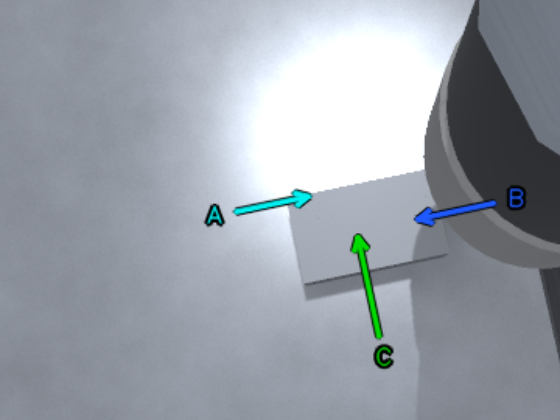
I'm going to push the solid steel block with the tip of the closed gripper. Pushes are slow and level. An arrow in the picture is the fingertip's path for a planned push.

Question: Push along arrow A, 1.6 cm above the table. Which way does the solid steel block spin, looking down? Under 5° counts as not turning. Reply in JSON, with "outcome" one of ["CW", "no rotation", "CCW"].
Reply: {"outcome": "CW"}
